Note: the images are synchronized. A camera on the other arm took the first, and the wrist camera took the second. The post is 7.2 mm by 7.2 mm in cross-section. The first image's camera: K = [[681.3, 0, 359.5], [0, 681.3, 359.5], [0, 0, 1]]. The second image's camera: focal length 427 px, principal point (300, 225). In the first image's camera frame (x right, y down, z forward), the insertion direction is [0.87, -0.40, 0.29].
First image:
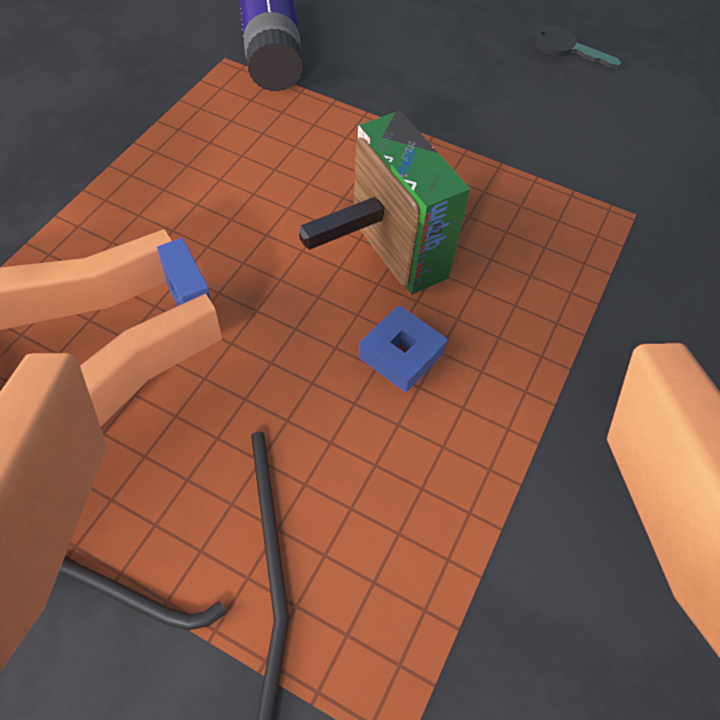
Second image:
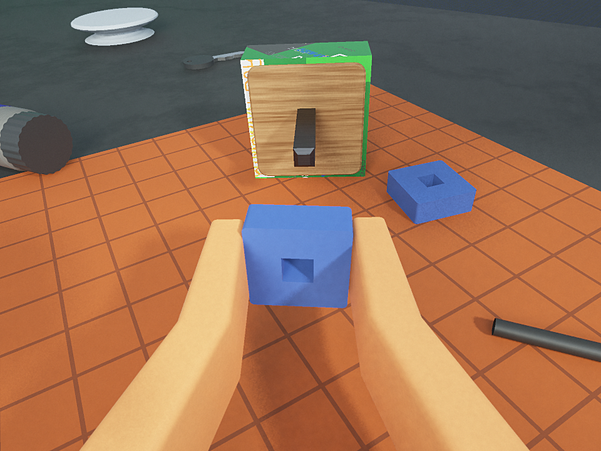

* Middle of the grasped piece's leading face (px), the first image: (199, 282)
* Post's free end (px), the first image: (301, 239)
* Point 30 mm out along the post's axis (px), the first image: (230, 267)
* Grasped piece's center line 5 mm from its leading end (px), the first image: (186, 286)
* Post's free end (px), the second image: (303, 159)
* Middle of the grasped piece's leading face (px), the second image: (300, 244)
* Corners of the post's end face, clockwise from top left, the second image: (297, 154), (309, 154), (310, 165), (298, 165)
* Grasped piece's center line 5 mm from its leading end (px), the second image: (298, 257)
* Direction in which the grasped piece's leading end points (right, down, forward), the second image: [0.06, -0.60, 0.79]
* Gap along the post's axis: 42.7 mm
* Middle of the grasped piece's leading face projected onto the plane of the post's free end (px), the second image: (305, 162)
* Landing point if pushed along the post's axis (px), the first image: (302, 241)
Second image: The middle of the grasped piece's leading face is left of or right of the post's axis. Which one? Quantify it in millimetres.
Right, 0.5 mm
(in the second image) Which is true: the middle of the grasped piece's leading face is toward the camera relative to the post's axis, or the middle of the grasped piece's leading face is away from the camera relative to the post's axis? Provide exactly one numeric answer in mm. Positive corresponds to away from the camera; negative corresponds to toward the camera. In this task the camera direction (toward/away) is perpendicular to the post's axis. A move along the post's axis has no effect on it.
0.9
